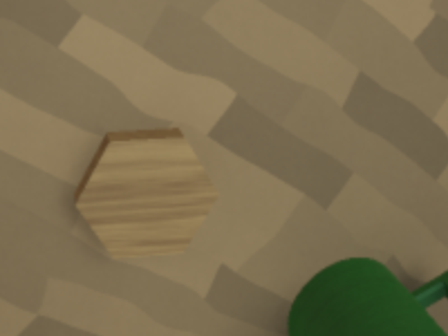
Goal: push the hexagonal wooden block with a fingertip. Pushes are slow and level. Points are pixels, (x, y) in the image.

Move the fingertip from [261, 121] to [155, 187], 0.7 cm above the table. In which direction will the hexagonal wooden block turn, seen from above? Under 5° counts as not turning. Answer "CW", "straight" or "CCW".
straight
